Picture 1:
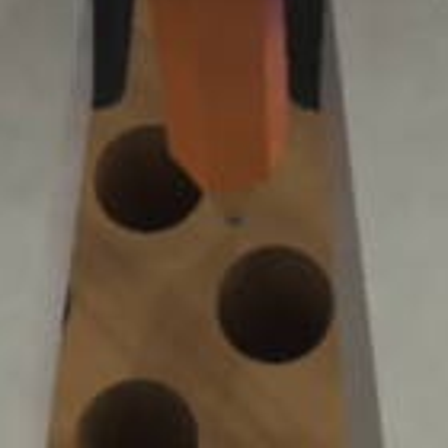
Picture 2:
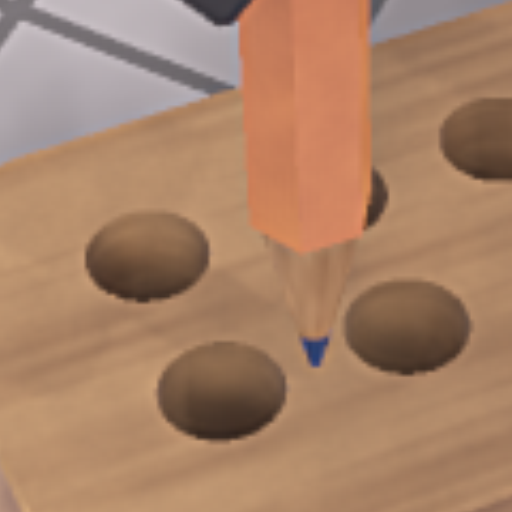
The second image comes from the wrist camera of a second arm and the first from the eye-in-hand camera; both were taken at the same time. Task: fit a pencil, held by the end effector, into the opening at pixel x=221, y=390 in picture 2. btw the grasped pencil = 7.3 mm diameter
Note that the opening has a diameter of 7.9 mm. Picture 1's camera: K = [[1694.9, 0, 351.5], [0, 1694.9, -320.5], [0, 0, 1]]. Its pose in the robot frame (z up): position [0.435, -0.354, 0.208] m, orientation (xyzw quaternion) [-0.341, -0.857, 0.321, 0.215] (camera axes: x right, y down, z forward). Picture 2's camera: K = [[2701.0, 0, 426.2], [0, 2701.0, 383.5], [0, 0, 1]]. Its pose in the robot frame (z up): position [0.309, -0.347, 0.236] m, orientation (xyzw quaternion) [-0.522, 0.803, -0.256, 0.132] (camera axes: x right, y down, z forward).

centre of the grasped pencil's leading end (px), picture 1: x=234, y=221
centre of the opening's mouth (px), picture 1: x=275, y=303
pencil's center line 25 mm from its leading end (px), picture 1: x=222, y=49
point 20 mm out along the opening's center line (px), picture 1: x=283, y=181
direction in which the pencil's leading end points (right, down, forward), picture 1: [-0.03, 0.63, 0.78]
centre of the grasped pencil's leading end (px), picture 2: x=315, y=363
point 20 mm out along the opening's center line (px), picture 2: x=200, y=153
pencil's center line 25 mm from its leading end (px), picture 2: x=305, y=44
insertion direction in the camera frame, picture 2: [0.00, 0.65, 0.76]
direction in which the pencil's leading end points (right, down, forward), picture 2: [-0.01, 0.67, 0.74]
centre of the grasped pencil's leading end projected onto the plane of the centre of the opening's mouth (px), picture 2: x=316, y=378
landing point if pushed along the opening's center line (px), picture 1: x=234, y=229
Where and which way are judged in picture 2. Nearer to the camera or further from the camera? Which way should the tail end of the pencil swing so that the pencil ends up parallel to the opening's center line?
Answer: nearer
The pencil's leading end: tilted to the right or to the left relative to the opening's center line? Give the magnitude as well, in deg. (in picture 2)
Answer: left, 1 degree
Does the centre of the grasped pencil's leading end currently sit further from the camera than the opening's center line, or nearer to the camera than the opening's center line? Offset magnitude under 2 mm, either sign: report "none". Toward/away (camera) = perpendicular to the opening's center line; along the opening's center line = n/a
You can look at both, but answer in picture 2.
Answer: none
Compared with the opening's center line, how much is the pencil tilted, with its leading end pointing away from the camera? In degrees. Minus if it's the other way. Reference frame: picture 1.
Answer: 0
